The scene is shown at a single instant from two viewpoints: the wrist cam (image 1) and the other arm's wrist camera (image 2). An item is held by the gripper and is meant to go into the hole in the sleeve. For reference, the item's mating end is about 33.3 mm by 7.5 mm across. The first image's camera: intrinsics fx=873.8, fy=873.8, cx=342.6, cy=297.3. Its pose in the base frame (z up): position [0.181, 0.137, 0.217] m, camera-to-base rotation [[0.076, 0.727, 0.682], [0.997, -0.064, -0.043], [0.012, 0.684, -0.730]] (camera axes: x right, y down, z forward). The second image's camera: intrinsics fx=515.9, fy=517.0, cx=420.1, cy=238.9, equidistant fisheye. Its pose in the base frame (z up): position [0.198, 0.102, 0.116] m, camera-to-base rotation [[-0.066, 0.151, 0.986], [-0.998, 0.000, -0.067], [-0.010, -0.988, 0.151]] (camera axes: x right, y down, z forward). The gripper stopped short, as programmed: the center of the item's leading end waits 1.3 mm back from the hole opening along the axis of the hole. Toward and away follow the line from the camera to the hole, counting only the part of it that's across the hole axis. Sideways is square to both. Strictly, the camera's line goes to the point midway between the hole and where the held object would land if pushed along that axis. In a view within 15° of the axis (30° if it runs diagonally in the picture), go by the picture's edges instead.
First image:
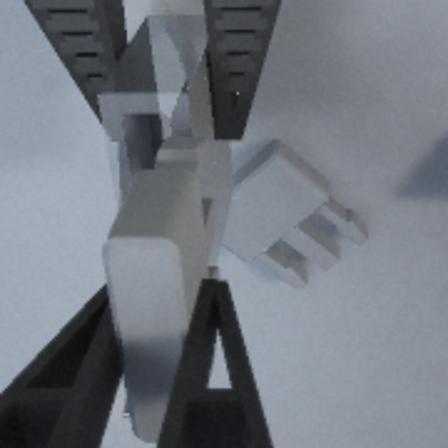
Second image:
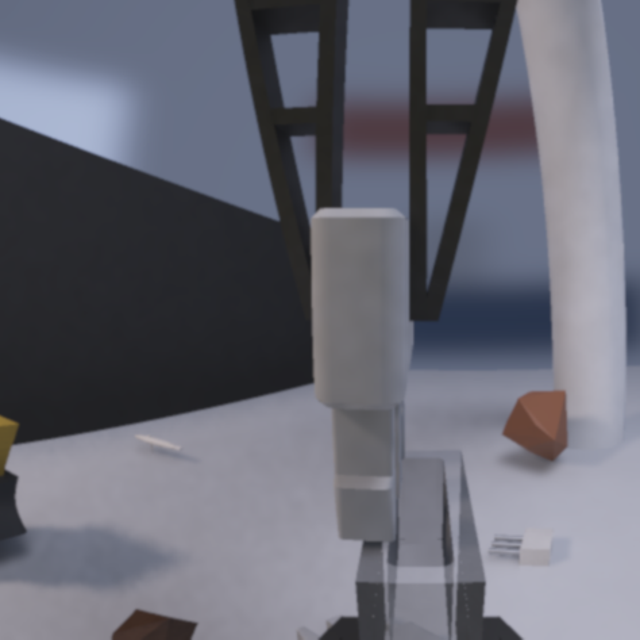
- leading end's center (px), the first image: (194, 212)
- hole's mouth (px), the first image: (157, 200)
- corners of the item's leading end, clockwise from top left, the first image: (165, 136), (208, 136), (220, 280), (182, 280)
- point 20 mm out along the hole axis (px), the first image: (136, 257)
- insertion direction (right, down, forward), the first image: [0.00, -0.56, 0.83]
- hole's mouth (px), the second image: (420, 502)
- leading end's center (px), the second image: (376, 489)
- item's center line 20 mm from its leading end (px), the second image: (374, 368)
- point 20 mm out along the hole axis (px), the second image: (420, 380)
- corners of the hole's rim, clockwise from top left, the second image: (397, 457), (443, 457), (454, 566), (386, 566)
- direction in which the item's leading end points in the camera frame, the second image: [0.00, 1.00, 0.01]
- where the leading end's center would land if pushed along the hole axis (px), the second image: (377, 496)
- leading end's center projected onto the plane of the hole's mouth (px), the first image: (195, 208)
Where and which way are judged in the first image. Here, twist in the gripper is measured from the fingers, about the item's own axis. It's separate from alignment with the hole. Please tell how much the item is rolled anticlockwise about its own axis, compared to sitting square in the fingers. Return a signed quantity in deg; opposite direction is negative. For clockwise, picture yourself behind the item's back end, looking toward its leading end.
-0.3
